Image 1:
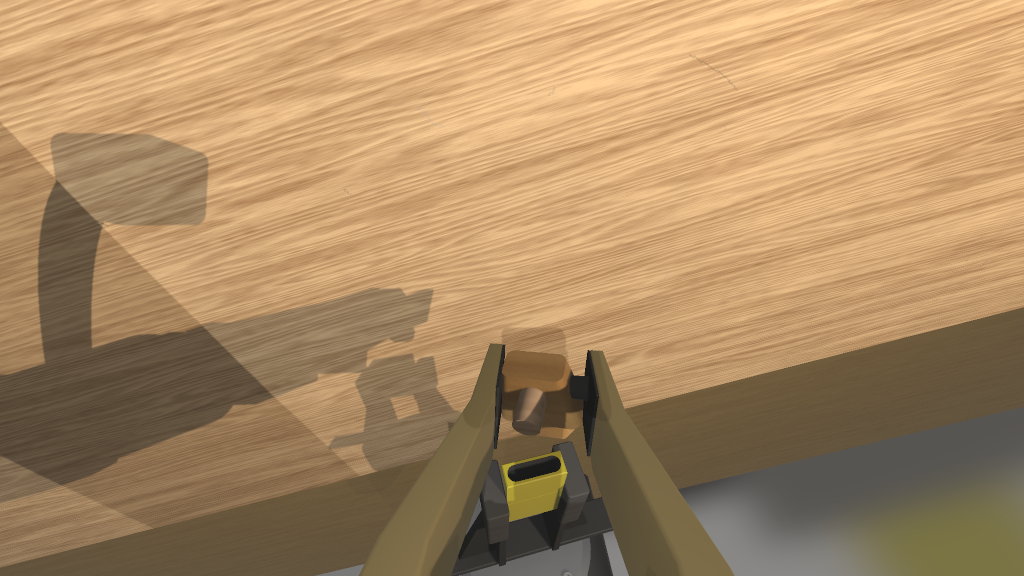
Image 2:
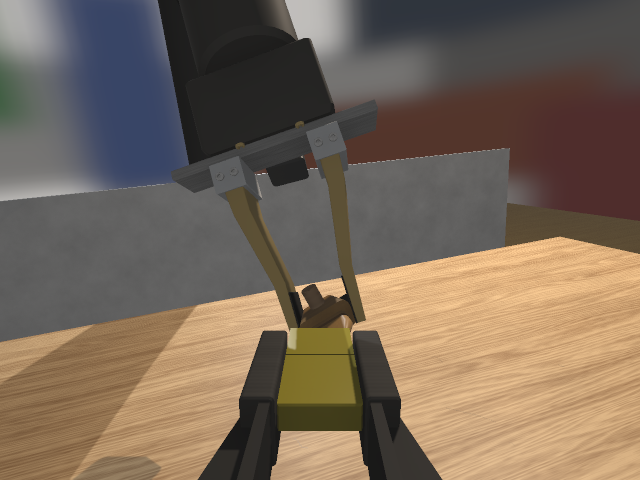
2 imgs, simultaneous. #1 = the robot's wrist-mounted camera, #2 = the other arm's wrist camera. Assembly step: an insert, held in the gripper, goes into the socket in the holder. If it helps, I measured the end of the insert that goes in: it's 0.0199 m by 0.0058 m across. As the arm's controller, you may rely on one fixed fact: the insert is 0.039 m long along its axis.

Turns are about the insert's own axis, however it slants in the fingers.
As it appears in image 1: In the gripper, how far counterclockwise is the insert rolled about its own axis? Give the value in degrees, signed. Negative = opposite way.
-10
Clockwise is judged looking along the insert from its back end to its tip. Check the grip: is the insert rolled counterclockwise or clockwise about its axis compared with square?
Clockwise
